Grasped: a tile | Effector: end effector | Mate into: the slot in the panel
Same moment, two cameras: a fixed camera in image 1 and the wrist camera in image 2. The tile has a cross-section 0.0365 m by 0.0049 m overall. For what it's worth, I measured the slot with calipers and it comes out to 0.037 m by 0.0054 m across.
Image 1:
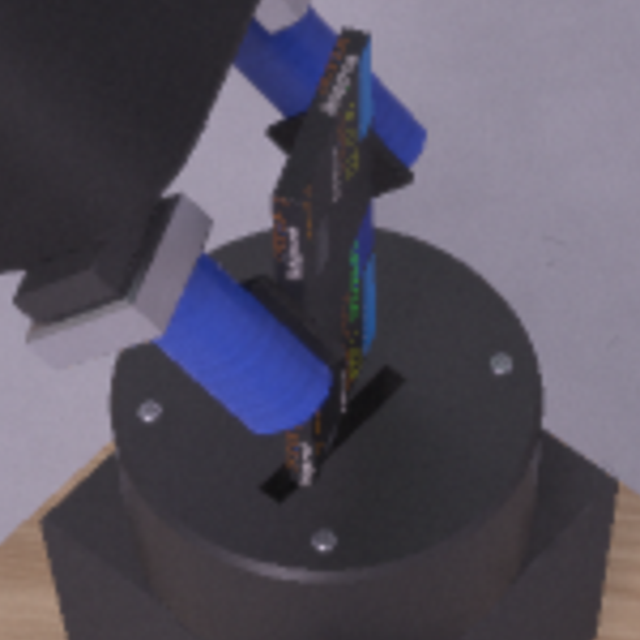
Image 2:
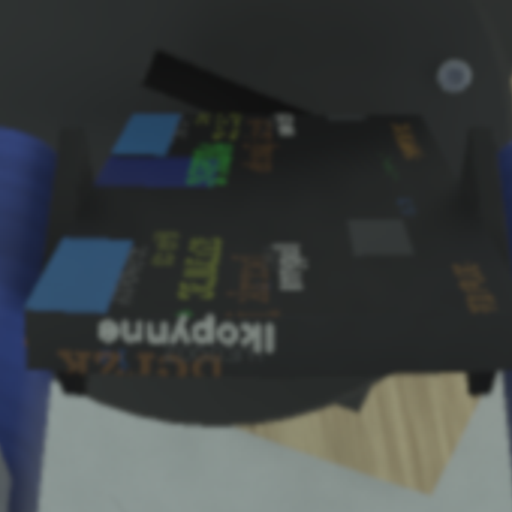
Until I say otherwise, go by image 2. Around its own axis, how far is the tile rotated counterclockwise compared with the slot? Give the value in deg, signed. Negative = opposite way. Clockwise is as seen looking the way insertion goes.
23
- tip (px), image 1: [333, 404]
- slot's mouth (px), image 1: [333, 432]
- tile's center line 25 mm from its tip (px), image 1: [329, 322]
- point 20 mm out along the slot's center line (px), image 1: [331, 369]
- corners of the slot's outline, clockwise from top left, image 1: [258, 487], [385, 363], [407, 378], [280, 503]
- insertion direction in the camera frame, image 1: [-0.03, 0.45, 0.89]
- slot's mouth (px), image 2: [276, 120]
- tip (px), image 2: [277, 133]
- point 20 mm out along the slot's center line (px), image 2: [275, 151]
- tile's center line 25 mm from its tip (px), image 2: [277, 178]
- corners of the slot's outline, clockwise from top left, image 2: [156, 49], [411, 152], [395, 188], [140, 85]
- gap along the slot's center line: 9 mm
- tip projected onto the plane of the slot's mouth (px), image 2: [277, 119]
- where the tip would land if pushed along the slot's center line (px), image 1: [334, 432]
